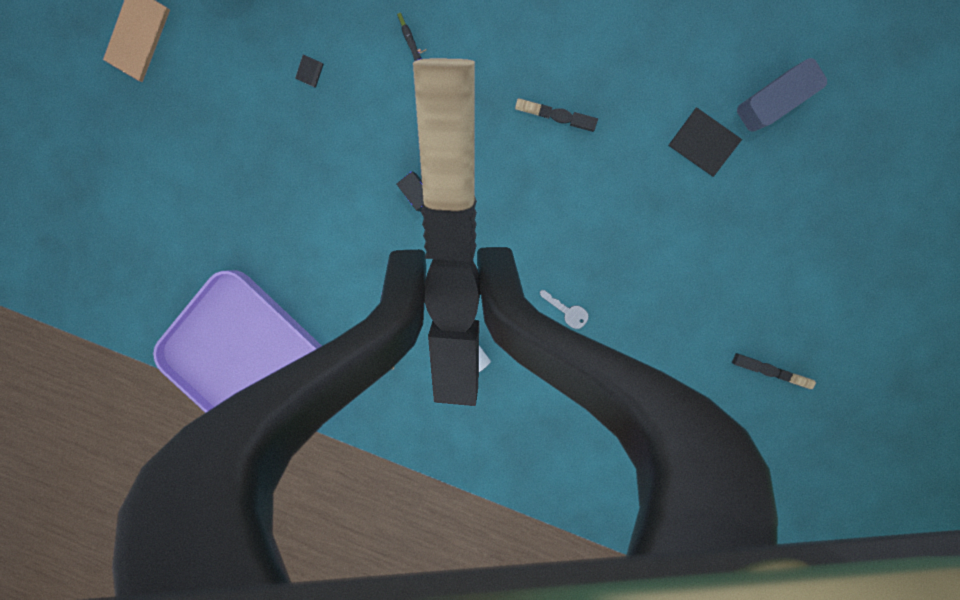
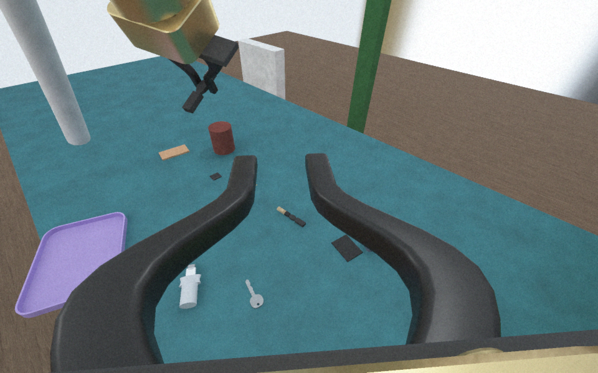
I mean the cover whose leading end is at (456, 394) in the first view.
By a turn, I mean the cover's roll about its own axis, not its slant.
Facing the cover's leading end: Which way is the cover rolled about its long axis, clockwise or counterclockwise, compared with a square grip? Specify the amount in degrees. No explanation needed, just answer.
Counterclockwise, 10°
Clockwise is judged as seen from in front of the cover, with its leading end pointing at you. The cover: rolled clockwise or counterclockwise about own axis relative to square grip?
Counterclockwise
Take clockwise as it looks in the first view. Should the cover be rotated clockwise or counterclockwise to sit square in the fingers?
Counterclockwise
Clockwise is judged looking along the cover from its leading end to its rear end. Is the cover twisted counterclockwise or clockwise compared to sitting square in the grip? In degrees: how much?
Counterclockwise, 10°
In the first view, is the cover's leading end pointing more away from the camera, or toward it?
Away
